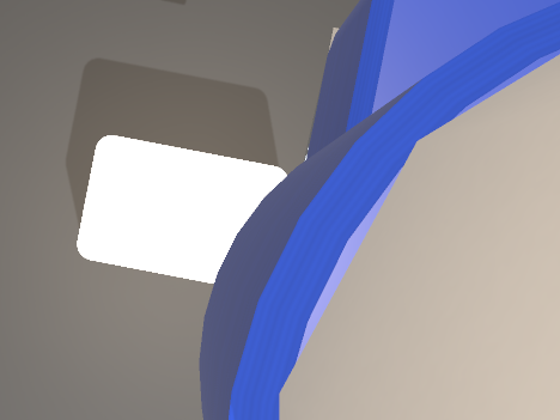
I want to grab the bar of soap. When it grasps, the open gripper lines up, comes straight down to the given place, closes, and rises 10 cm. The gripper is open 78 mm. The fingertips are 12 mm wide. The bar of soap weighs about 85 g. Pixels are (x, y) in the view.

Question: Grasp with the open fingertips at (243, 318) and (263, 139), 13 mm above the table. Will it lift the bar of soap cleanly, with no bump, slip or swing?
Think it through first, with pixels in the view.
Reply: Way in: clear.
The fingers overlap it by 12 mm from their tips.
Width at the pads: 53 mm
Once gripped, the pads press on it head-on.
Weight: about 85 g
Center of mass: (182, 214), 31 mm horizontally from the middle of where it's gripped
The pads can hold that.
Answer: Yes.
